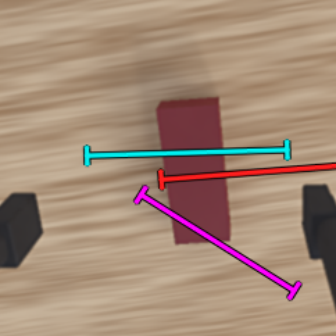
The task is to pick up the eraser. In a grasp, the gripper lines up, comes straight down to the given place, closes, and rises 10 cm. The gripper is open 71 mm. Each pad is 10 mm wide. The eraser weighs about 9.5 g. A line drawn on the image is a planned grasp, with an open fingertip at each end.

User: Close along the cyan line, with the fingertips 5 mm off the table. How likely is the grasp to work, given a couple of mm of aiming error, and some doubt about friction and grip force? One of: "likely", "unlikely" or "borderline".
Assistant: likely
